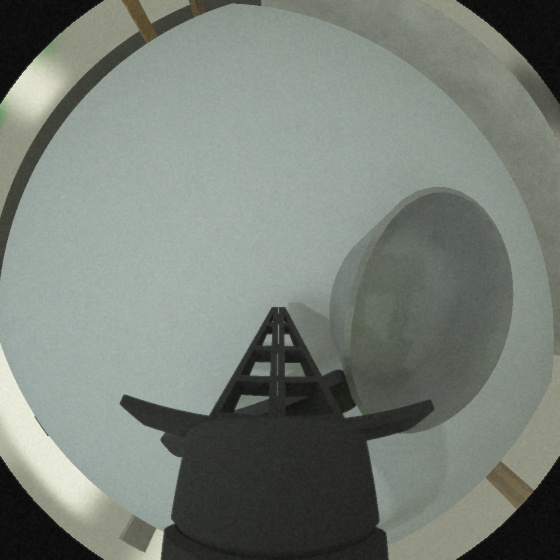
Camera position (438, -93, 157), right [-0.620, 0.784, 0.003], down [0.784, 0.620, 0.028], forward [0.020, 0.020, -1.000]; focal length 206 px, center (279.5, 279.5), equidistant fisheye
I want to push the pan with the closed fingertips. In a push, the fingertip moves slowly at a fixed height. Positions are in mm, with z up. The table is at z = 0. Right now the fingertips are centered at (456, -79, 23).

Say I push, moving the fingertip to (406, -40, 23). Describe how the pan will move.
It slides, and turns clockwise by about 5° (seen from above).

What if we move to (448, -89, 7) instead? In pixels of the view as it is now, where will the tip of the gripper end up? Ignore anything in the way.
(275, 288)
